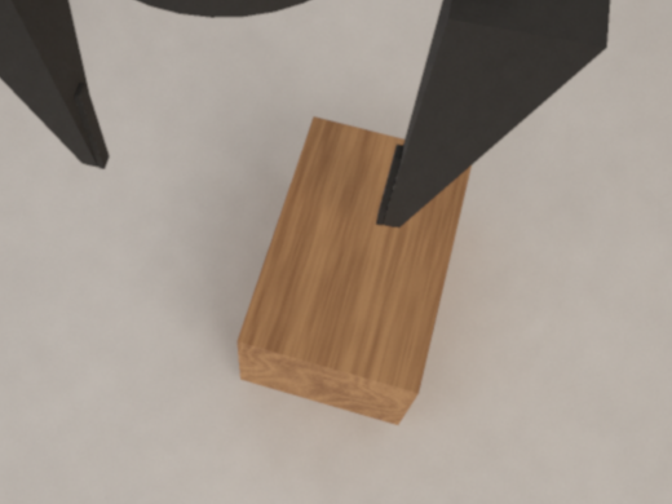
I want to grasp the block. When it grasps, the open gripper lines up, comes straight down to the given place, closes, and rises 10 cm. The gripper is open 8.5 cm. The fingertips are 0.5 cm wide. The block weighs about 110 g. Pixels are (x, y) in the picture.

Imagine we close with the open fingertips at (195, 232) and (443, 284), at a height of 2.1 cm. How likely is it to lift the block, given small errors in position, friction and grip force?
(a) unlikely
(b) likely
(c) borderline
c
